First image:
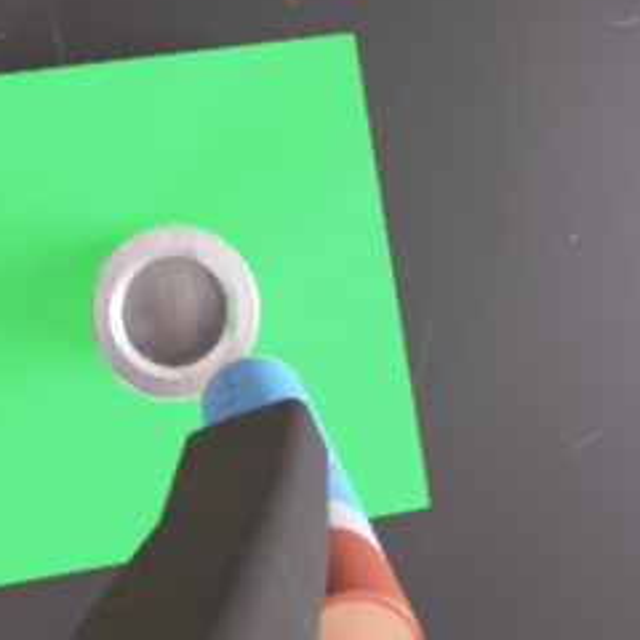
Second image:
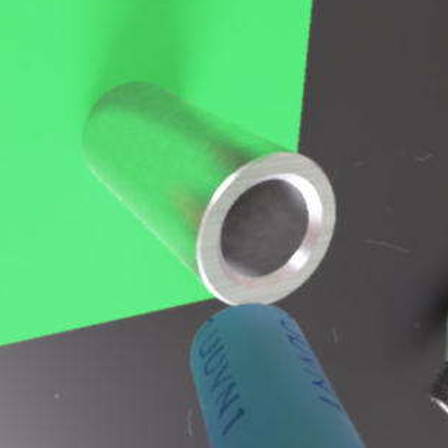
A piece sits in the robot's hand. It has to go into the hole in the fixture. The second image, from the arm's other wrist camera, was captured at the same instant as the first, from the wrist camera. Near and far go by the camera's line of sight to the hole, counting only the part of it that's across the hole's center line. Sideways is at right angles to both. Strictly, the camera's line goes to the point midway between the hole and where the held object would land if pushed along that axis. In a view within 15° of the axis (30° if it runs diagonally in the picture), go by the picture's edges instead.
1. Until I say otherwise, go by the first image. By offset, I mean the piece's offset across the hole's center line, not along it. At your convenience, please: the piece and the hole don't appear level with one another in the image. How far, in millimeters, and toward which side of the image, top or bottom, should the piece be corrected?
Toward the top, 11.3 mm
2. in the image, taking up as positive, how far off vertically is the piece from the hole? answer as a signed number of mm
-11.3 mm
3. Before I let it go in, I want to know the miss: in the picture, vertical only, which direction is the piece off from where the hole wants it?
Down
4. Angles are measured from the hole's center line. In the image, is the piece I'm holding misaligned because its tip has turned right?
No
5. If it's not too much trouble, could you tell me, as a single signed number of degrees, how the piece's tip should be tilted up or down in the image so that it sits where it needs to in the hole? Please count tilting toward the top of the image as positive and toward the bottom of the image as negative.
-19°
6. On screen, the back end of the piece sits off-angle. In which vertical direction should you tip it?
Up
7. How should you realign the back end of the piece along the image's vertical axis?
Tilt it up
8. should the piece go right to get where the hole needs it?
no
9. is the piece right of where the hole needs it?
yes
